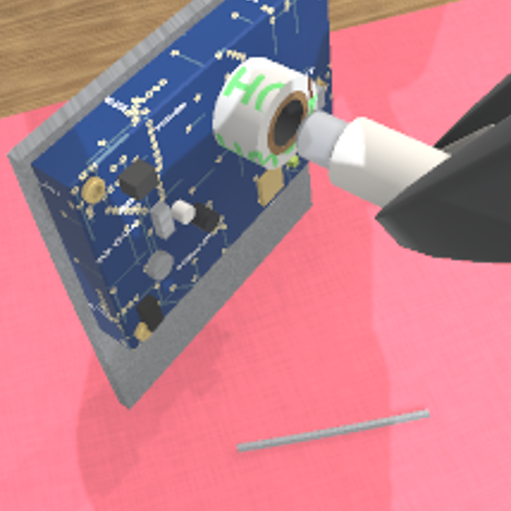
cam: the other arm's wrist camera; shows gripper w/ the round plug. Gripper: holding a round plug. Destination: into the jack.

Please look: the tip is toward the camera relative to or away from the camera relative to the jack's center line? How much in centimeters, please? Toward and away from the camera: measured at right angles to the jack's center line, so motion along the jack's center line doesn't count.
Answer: 0.01 cm away
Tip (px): [305, 131]
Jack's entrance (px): [288, 122]
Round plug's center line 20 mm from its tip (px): [369, 160]
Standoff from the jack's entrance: 0.58 cm
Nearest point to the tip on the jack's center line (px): [305, 130]
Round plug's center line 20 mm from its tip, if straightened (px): [369, 160]
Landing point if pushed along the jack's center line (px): [288, 123]
